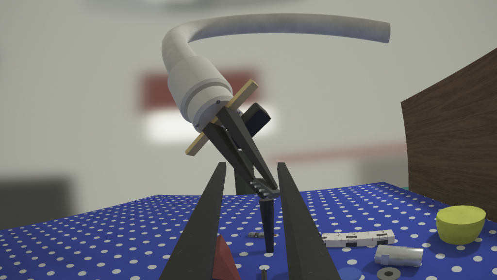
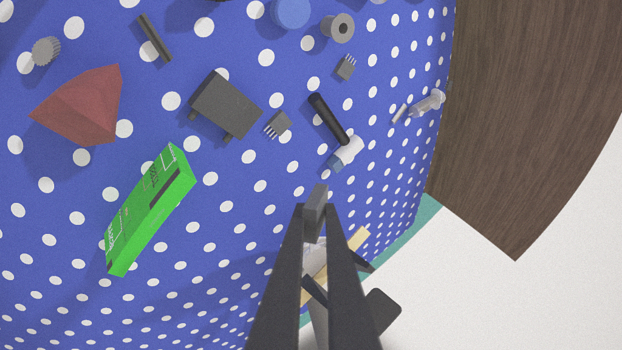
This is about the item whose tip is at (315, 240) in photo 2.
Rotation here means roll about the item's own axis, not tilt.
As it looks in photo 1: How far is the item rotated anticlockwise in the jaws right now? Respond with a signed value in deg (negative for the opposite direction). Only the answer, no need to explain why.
15.0

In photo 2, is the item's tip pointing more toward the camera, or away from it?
Away
